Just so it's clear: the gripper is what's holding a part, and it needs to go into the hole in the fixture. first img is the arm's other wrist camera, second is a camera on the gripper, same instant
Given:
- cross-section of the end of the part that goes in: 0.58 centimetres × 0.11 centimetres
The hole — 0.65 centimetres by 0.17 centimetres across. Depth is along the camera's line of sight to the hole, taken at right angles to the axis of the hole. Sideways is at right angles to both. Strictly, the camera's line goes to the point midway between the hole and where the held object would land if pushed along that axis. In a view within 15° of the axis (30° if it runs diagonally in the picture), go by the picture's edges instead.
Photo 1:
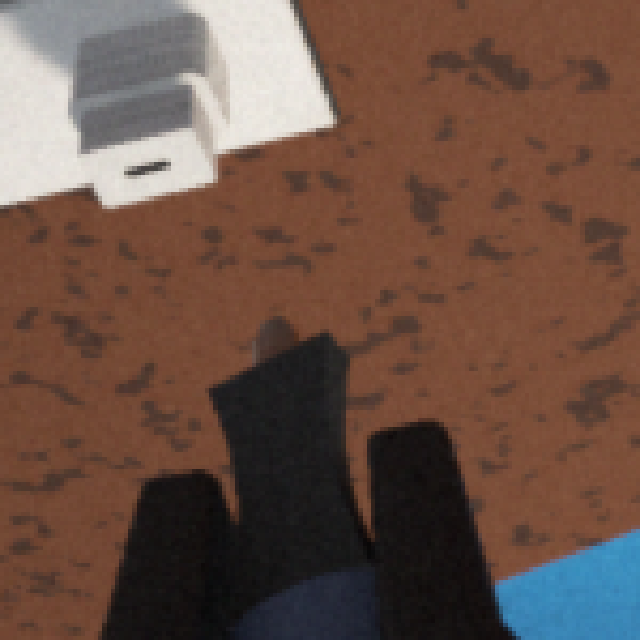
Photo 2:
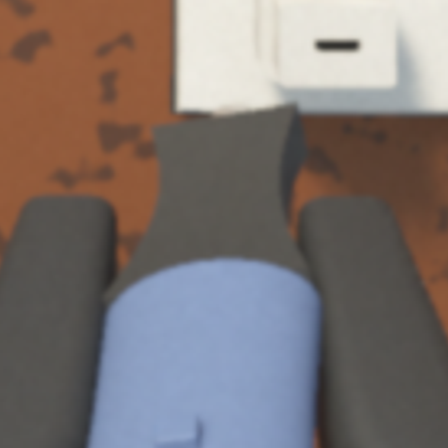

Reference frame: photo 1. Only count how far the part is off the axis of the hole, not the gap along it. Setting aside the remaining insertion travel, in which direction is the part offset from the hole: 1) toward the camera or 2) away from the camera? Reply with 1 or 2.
1
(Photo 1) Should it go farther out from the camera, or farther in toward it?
Farther out from the camera, 4 mm.
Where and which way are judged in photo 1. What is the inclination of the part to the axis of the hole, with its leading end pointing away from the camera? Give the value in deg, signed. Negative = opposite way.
7.8
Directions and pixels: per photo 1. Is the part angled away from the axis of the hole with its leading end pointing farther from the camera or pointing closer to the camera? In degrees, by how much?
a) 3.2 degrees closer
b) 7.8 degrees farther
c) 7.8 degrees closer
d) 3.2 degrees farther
b
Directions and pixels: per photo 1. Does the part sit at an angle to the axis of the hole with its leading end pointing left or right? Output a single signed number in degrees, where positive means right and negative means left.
-3.2
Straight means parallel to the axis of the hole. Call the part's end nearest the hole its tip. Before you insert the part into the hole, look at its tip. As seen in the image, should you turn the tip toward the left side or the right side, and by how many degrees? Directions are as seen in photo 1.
The right side, 3.2 degrees
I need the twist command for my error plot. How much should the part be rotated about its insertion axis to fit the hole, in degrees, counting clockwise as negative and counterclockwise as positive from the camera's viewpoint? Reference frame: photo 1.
-12.7°
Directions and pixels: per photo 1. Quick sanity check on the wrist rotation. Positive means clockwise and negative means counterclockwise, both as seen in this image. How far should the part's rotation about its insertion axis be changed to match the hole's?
12.7°
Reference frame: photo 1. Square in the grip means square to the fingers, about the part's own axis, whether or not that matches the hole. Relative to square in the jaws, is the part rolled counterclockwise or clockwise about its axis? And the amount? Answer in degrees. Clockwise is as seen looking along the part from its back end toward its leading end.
13.0 degrees counterclockwise
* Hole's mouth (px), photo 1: x=147, y=168
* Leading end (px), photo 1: x=271, y=320
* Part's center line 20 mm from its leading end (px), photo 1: x=294, y=493
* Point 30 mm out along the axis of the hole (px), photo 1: x=134, y=389
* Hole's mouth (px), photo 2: x=337, y=45
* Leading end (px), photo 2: x=232, y=106
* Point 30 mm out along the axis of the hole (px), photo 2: x=391, y=135
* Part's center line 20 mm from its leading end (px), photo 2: x=221, y=224
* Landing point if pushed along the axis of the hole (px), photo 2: x=222, y=37
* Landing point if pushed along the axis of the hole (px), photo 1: x=262, y=145
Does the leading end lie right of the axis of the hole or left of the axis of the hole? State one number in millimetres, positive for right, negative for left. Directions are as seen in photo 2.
-14
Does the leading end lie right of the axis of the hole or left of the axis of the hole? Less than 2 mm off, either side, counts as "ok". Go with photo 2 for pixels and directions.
Left
